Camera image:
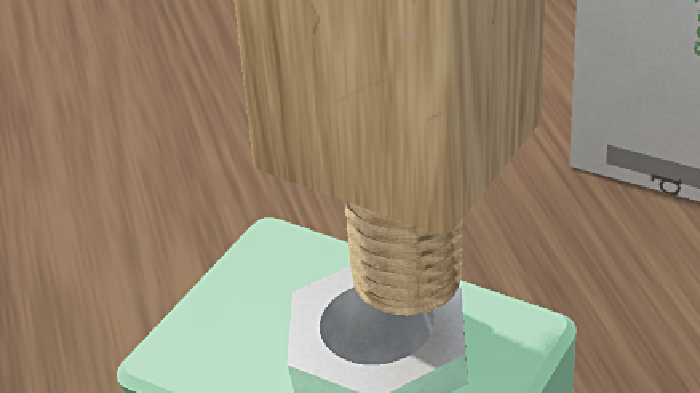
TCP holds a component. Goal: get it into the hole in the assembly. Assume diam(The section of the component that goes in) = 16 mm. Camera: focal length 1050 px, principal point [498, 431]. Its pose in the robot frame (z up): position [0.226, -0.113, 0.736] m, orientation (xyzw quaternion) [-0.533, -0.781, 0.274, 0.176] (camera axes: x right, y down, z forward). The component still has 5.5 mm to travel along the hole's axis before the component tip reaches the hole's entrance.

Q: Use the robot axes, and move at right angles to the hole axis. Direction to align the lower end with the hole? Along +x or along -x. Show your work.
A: Move right ≈ -5.1 mm, along [-0.51, 0.86, 0.00]
Move farther from the camera ≈ -2.3 mm, along [-0.86, -0.51, 0.00]
x: -5.1 × -0.51 + -2.3 × -0.86 = 4.6 mm
Answer: +x
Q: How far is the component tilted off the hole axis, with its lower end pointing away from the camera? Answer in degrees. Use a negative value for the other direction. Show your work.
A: Lower end at [407, 279]
30 mm back along its center line: [399, 96]
If it were straight, that would be at [385, 98]
The difference has a component of 0.6 px farther from the camera
At about 4.87 px/mm, that's 0.6 / 4.87 = 0.1 mm
Its top leans asin(0.1 / 30) = 0° that way
Answer: 0
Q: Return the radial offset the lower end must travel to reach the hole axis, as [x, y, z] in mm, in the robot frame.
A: [4.6, -3.2, 0.0]
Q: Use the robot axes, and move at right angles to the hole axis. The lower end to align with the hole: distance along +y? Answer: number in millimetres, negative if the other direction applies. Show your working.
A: Move right ≈ -5.1 mm, along [-0.51, 0.86, 0.00]
Move farther from the camera ≈ -2.3 mm, along [-0.86, -0.51, 0.00]
y: -5.1 × 0.86 + -2.3 × -0.51 = -3.2 mm
Answer: -3.2
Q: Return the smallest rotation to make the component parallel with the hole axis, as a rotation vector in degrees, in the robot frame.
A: [3, 2, 0]
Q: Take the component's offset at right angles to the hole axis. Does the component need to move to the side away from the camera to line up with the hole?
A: No
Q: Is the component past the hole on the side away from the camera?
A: Yes
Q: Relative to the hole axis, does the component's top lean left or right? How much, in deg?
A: 3° right
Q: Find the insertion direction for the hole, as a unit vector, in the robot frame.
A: [0.00, 0.00, -1.00]
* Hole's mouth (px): [376, 322]
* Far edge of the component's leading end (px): [401, 245]
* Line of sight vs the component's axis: 47°
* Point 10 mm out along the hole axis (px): [369, 271]
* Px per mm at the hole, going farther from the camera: 4.9
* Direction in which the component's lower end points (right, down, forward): [-0.04, 0.63, 0.78]
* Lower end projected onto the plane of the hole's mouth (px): [410, 306]
